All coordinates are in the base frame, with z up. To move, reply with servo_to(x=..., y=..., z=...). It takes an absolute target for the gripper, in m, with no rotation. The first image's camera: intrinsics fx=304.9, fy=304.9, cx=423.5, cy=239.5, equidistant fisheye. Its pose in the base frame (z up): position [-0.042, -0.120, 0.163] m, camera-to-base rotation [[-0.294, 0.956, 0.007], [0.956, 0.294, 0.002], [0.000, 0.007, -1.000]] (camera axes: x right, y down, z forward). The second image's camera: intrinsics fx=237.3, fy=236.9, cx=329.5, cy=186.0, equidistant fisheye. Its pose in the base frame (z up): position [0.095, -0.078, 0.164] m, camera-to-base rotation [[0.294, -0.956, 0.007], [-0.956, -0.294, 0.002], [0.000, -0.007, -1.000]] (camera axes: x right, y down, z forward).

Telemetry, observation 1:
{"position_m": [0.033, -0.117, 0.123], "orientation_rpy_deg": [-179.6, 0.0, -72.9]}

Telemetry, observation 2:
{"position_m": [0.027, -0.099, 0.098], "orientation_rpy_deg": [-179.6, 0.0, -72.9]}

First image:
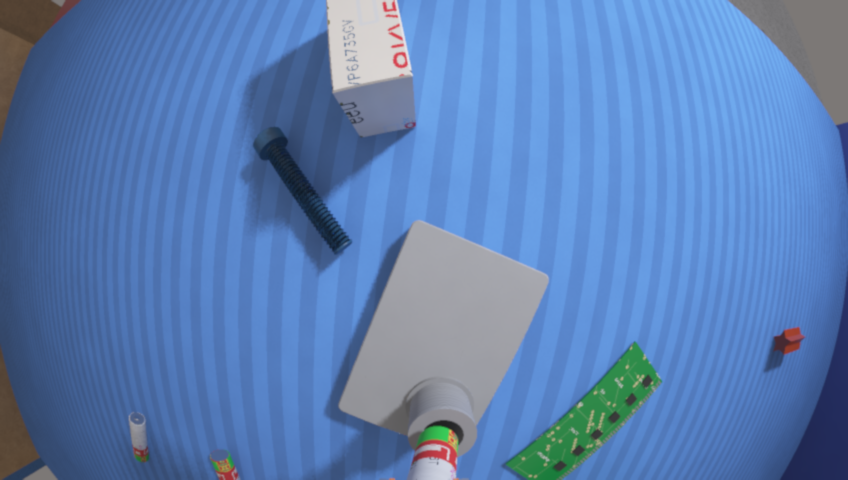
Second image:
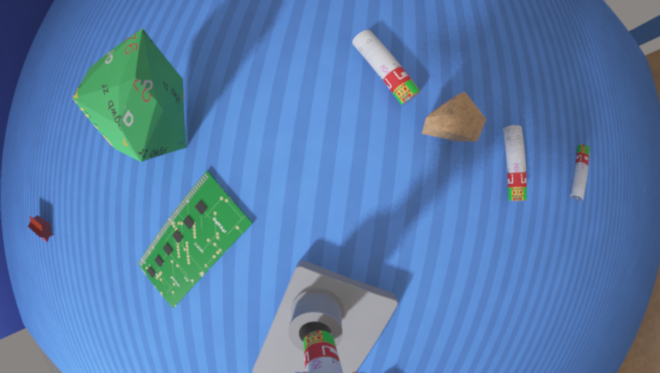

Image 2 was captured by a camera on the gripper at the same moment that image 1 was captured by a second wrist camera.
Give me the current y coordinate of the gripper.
-0.099 m
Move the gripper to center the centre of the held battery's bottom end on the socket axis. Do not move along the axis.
servo_to(x=0.027, y=-0.097, z=0.098)
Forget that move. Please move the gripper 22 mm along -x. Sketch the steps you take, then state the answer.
Now at [0.027, -0.099, 0.098]
Move by [-0.022, 0.000, 0.000]
x: 0.027 - 0.022 = 0.005
y: -0.099 + 0.000 = -0.099
z: 0.098 + 0.000 = 0.098
Answer: servo_to(x=0.005, y=-0.099, z=0.098)
